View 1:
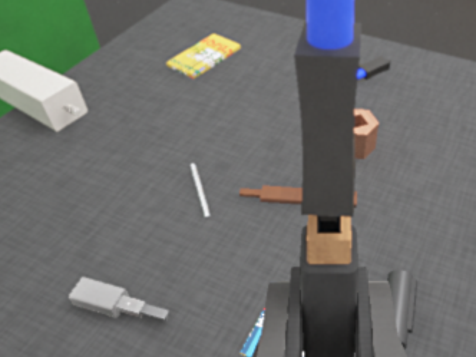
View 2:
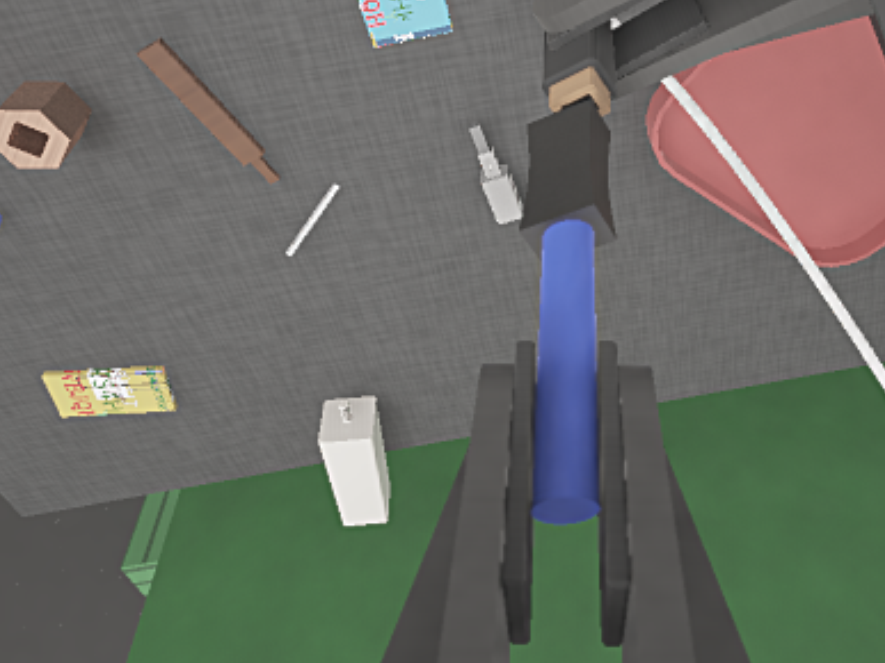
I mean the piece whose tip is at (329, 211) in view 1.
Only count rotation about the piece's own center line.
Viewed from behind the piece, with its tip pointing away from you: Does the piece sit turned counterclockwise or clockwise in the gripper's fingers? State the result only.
Counterclockwise
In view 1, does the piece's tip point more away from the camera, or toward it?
Away
